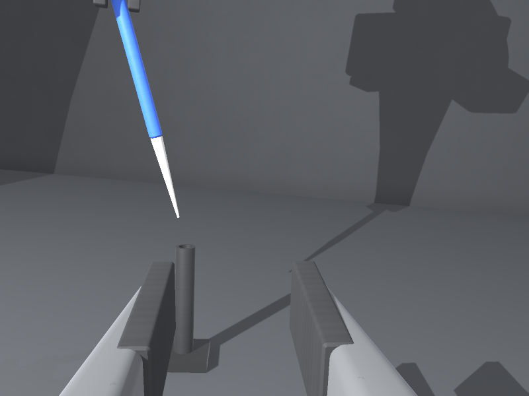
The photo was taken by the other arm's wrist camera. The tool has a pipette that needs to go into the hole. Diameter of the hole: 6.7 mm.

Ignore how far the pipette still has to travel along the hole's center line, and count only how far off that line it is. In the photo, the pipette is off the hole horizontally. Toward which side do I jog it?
The right side
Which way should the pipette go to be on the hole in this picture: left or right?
right
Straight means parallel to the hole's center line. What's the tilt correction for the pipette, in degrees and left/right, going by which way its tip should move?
15° left
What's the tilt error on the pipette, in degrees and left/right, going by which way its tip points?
15° right
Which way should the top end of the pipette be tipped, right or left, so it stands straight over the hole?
It should be tipped right.
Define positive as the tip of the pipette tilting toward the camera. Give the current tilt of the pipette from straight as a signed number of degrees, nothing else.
-4
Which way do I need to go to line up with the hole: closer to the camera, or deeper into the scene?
Closer to the camera.
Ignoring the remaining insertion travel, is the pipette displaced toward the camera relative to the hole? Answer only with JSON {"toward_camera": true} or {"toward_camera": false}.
{"toward_camera": false}
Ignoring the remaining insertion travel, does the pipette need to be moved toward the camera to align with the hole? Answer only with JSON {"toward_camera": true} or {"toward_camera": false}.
{"toward_camera": true}
